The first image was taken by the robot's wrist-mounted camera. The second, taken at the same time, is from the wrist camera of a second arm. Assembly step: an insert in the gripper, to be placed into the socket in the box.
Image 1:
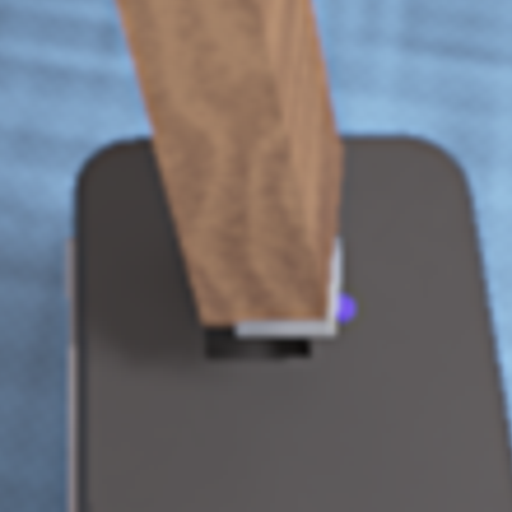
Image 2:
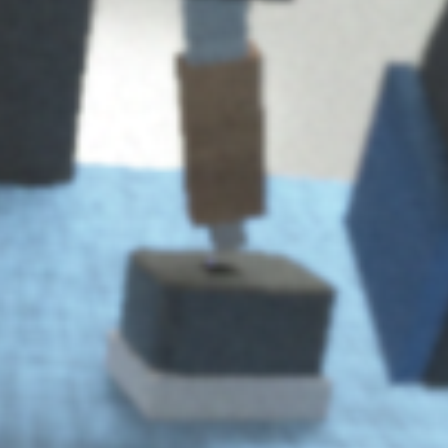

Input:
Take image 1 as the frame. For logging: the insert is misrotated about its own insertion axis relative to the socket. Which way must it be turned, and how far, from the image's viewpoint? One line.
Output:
counterclockwise 9 degrees
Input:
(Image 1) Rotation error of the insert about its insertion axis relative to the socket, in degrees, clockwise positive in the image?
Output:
+9
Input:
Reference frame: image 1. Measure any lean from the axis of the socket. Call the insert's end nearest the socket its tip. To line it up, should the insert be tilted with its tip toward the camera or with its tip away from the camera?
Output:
Tilt it 13° with its tip away from the camera.
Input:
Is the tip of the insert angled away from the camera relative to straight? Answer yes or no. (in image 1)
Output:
no
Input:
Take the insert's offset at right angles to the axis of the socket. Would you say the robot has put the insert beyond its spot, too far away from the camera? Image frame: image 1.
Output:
No
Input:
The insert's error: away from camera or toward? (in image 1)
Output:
Toward the camera.
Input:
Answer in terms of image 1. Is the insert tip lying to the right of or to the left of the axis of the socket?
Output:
right
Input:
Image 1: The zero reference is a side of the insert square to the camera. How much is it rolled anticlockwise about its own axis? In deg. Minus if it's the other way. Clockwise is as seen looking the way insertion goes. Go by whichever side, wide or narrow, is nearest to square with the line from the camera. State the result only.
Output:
-15
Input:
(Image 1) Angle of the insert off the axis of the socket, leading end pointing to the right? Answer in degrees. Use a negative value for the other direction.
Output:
16
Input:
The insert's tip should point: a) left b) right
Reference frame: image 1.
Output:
a
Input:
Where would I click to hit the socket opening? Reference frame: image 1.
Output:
(255, 310)
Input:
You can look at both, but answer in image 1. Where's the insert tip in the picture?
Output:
(291, 299)
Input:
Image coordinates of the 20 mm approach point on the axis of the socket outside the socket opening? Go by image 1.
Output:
(274, 193)
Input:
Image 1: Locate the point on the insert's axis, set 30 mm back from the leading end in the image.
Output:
(225, 17)
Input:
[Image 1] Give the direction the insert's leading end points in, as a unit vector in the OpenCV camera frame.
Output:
[0.22, 0.81, 0.55]
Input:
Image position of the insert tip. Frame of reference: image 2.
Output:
(227, 243)
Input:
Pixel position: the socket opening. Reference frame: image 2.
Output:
(220, 269)
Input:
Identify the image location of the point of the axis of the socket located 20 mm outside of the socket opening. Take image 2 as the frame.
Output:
(233, 181)
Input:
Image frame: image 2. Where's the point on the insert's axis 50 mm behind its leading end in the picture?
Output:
(215, 29)
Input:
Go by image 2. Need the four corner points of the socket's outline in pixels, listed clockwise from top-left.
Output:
(195, 263), (231, 264), (245, 274), (209, 273)
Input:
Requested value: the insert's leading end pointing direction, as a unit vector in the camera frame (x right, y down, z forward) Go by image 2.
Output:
[0.15, 0.80, 0.58]
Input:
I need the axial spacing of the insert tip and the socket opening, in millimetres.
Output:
5.5 mm
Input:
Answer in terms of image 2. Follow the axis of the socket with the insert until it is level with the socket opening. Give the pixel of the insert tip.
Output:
(224, 266)
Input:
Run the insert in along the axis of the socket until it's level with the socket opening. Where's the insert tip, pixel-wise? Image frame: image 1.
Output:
(285, 329)
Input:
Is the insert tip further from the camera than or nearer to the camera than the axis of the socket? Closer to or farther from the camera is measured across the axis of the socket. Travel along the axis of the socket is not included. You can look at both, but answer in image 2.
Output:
further
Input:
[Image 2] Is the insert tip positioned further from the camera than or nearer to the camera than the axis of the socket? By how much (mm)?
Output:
further, 2.8 mm
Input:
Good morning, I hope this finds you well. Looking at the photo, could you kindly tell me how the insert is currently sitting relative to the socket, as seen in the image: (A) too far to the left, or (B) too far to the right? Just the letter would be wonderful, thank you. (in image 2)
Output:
B
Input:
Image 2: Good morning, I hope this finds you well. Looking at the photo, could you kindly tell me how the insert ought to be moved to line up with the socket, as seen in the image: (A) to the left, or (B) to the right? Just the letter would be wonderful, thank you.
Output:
A
